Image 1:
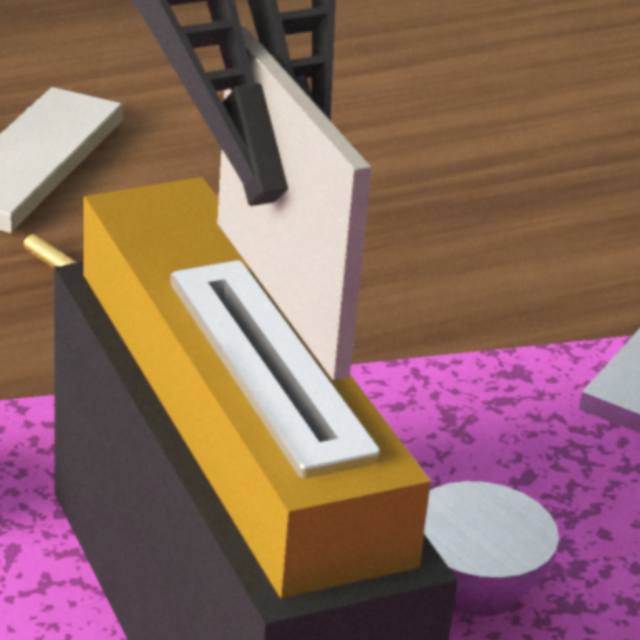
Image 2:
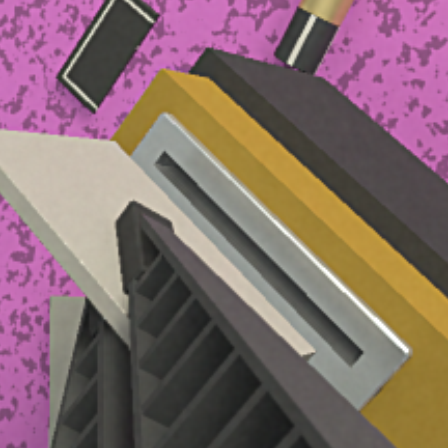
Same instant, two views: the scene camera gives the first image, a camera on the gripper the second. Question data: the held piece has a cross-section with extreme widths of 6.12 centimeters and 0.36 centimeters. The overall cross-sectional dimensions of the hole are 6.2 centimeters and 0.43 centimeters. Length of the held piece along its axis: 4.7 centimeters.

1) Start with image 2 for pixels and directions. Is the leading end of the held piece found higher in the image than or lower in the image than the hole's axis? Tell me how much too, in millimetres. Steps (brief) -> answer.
Leading end at [203, 244], hole at [251, 251]
Gap along the axis ≈ 16.9 mm
Pushed straight in, it lands at [242, 243]
Its miss has a component of 9.1 px up in the image
Scale that way ≈ 4.73 px/mm
Offset = 9.1 / 4.73 = 1.9 mm
So: higher, 1.9 mm

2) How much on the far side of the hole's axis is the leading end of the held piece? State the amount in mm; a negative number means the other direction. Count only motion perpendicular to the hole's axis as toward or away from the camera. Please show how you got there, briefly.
Image 2: leading end at [203, 244], hole at [251, 251]
Image 1: leading end at [280, 296], hole at [269, 355]
Let g be the gap along the axis, d the offset away from image 2's camera, and s the offset downward in image 2
s ≈ -1.9 mm
In image 2 it looks 9.4 mm out along the axis: 0.45 g + 0.89 d + 0.01 s = 9.4
In image 1 it looks 12.4 mm out along the axis: 0.82 g - 0.19 d + 0.54 s = 12.4
Solving: g = 16.9 mm, d = 2.1 mm
So: 2.1

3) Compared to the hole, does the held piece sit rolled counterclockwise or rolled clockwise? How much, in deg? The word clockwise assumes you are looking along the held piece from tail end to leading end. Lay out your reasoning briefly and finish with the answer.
Across its leading end, its midline runs from [110, 147] to [310, 358]
Matched to the hole, that would run from [110, 147] to [310, 358]
So it's rolled about 0°
So: 0°
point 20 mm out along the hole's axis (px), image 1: [275, 277]
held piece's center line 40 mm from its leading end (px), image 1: [293, 126]
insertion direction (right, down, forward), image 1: [-0.01, 0.82, 0.57]
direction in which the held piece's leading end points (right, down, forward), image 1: [-0.01, 0.82, 0.57]
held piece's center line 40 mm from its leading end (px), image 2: [86, 250]
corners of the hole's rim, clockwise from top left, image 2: [164, 150], [364, 352], [350, 367], [153, 164]
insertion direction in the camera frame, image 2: [0.59, 0.09, 0.81]
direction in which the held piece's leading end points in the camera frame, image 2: [0.59, 0.09, 0.81]
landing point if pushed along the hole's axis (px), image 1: [275, 363]

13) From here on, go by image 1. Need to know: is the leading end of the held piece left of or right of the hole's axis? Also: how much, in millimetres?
right, 1.3 mm
